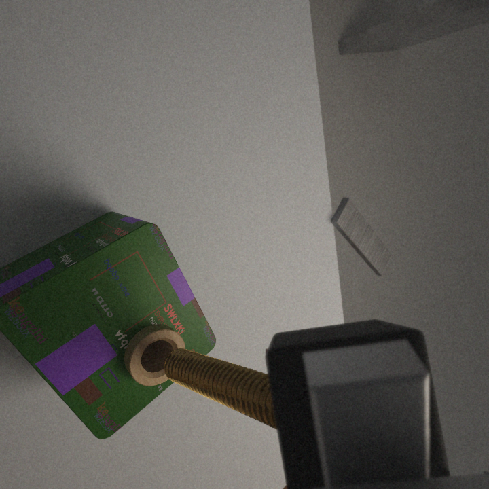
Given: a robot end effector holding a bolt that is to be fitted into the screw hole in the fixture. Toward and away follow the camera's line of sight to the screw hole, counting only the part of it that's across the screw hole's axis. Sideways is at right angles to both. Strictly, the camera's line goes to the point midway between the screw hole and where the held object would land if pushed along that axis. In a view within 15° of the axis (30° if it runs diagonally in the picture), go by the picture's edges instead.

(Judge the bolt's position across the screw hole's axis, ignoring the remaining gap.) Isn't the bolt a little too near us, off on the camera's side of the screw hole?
No
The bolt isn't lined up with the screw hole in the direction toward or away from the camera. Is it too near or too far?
Too far
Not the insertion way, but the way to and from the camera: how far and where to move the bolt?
4.9 mm closer to the camera
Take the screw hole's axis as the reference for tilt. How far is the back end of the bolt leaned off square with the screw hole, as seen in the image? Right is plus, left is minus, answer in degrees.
12.2°
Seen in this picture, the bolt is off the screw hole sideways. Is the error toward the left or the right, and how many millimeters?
Toward the right, 4.2 mm
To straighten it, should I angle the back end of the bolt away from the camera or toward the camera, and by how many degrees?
Away from the camera, 8.3 degrees
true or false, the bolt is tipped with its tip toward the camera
false
